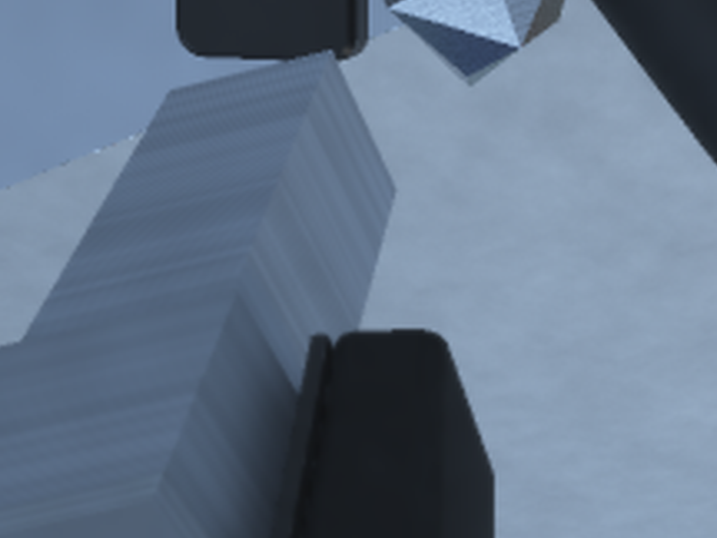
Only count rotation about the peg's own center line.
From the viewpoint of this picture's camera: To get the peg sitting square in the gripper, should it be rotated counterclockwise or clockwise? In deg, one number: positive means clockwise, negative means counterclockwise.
12
